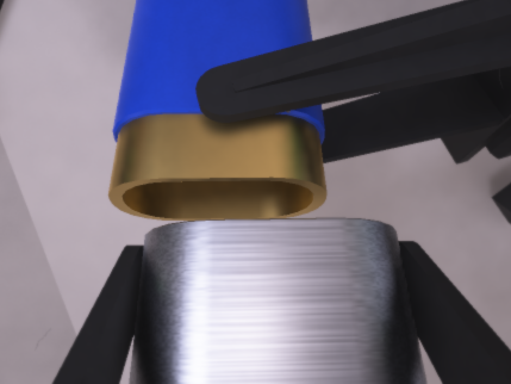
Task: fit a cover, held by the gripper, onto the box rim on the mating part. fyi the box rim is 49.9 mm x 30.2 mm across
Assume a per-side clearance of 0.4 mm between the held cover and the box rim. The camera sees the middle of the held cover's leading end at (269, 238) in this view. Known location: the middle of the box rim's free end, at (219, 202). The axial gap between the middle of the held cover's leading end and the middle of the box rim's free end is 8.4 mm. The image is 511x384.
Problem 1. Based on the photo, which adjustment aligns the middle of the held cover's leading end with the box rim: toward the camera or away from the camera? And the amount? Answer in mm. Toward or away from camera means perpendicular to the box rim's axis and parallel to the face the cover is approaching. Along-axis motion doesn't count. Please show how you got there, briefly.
Leading end at (269, 238), box rim at (219, 202)
Gap along the axis ≈ 8.4 mm
Pushed straight on, it lands at (267, 201)
Its miss has a component of 0.6 px away from the camera
Scale that way ≈ 1.38 px/mm
Offset = 0.6 / 1.38 = 0.4 mm
Answer: 0.4 mm toward
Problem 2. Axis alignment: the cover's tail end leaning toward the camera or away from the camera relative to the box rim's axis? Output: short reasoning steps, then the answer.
If it were straight, the cover would be seen about 77° from end-on
It's seen about 78° from end-on
Its tail end leans 78 - 77 = 1° away from the camera, so its leading end points toward the camera
Answer: away
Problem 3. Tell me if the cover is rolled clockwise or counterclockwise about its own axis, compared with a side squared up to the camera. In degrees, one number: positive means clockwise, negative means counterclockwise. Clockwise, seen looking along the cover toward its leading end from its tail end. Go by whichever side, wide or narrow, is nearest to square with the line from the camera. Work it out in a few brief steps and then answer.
Across its leading end, its midline runs from (147, 240) to (389, 236)
Square to the camera, that would run from (149, 242) to (392, 234)
So it's rolled about 5° clockwise
Answer: +5
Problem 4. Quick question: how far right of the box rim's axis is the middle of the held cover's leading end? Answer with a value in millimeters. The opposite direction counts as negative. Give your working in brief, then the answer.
Leading end at (269, 238), box rim at (219, 202)
Gap along the axis ≈ 8.4 mm
Pushed straight on, it lands at (267, 201)
Its miss has a component of 48.5 px right
Scale that way ≈ 4.26 px/mm
Offset = 48.5 / 4.26 = 11.4 mm
Answer: +11.4
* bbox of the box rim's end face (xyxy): [109, 177, 326, 220]
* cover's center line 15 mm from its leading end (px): (273, 313)
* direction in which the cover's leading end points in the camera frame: [-0.02, -0.86, 0.51]
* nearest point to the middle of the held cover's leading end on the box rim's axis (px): (218, 238)
